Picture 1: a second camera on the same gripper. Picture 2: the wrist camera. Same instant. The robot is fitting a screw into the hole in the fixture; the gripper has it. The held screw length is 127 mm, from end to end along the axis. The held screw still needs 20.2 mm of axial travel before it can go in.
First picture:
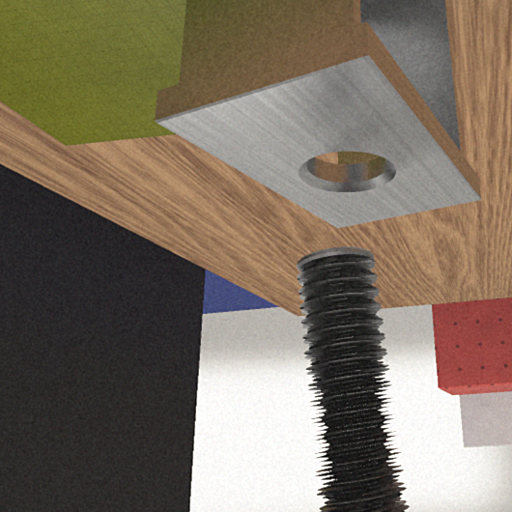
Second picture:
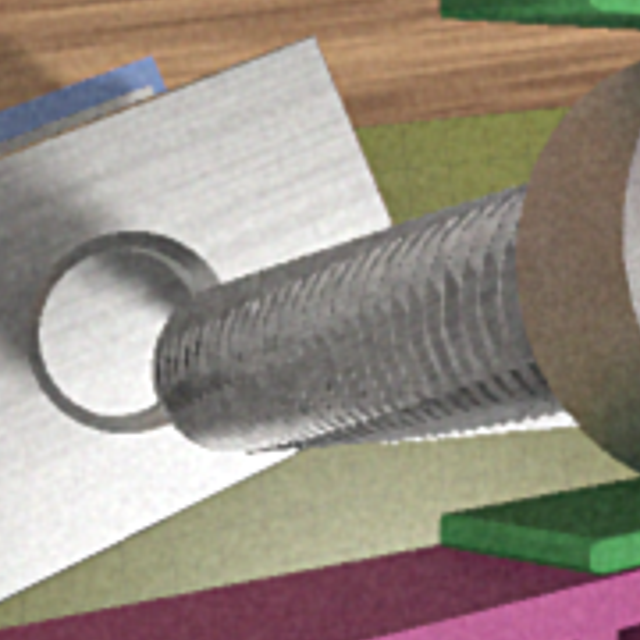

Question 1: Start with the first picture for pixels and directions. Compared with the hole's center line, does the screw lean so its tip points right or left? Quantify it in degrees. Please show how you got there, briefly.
Tip at [335, 258]
50 mm back along its center line: [360, 475]
If it were straight, that would be at [339, 477]
The difference has a component of 21.1 px right
At about 4.59 px/mm, that's 21.1 / 4.59 = 4.6 mm
Its tail end leans asin(4.6 / 50) = 5° that way, so its tip points left
Answer: 5° left
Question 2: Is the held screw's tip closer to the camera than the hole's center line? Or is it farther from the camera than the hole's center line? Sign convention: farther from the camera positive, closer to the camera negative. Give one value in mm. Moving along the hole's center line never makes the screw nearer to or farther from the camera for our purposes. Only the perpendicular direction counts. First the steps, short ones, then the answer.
The first picture: tip at [335, 258], hole at [347, 173]
The second picture: tip at [235, 368], hole at [132, 332]
Let g be the gap along the axis, d the offset away from the first picture's camera, and s the offset to the right in the first picture
s ≈ -3.5 mm
In the first picture it looks 21.1 mm out along the axis: 0.91 g + 0.42 d + 0.01 s = 21.1
In the second picture it looks 11.4 mm out along the axis: 0.25 g + 0.97 d = 11.4
Solving: g = 20.2 mm, d = 6.5 mm
Answer: 6.5
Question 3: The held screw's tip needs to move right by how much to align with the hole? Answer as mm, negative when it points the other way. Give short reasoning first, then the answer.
Tip at [335, 258], hole at [347, 173]
Gap along the axis ≈ 20.2 mm
Pushed straight in, it lands at [334, 184]
Its miss has a component of 13.9 px left
Scale that way ≈ 3.92 px/mm
Offset = 13.9 / 3.92 = 3.5 mm
Answer: 3.5
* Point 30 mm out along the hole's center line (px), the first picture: [350, 290]
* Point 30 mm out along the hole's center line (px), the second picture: [206, 336]
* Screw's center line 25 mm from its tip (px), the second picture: [309, 353]
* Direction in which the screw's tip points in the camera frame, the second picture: [-0.54, 0.16, 0.82]
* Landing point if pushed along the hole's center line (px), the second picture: [184, 364]
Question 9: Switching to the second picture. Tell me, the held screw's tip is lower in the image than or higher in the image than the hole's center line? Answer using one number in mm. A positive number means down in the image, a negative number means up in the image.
3.3
